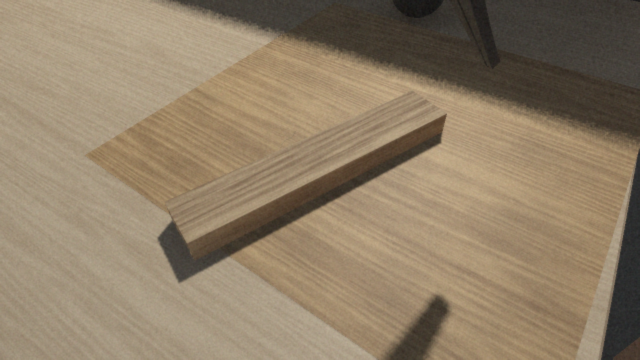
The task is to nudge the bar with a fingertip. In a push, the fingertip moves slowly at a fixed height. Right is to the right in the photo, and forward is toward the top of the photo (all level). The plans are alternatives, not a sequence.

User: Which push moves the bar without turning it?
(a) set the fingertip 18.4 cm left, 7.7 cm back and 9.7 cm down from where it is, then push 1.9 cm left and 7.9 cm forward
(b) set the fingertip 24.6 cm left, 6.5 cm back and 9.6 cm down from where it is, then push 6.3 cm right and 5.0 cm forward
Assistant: (b)

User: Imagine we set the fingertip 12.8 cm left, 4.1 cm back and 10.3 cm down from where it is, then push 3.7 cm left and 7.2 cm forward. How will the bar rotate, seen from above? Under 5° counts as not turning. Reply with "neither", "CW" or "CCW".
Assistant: CW

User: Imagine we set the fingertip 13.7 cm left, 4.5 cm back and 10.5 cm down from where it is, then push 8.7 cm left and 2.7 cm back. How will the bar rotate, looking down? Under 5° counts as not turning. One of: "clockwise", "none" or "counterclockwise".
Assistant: none

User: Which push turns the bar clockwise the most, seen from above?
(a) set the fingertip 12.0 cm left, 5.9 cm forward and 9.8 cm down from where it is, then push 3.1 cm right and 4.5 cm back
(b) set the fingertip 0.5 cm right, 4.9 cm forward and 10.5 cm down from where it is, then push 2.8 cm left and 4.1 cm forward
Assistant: (a)

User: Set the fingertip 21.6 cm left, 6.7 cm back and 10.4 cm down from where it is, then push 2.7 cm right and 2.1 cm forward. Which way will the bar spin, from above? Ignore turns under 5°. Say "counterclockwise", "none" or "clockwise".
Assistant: none

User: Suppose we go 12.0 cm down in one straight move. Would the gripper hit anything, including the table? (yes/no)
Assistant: yes
